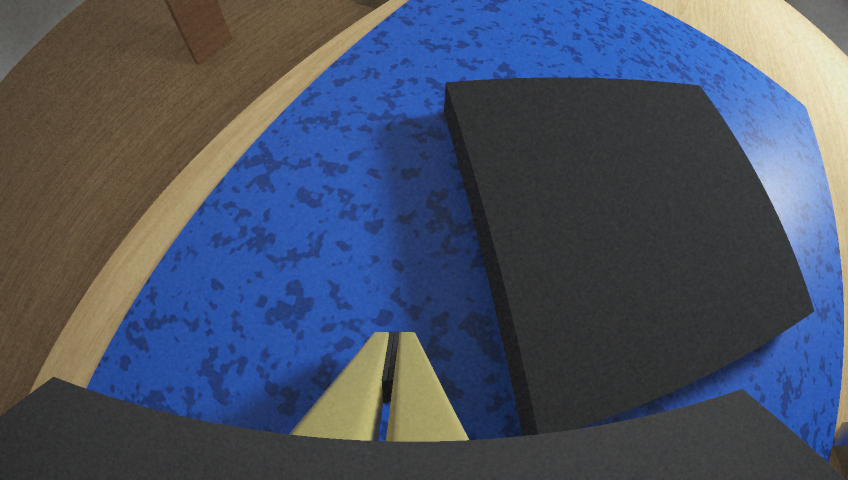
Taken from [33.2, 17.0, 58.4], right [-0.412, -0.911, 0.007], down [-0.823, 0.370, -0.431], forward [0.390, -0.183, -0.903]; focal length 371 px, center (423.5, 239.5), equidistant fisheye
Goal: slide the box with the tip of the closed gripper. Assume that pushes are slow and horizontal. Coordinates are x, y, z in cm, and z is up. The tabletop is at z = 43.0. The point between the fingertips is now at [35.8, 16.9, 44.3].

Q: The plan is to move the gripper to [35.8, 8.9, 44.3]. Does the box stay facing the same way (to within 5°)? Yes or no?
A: Yes
